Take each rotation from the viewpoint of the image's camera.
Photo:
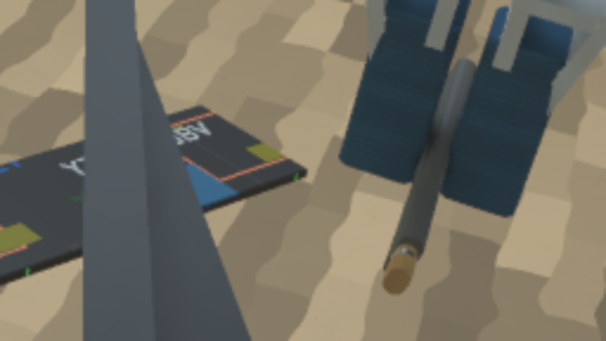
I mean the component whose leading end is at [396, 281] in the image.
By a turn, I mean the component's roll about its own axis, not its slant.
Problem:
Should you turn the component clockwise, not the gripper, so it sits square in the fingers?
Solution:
No
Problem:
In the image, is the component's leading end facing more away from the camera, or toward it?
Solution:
Toward
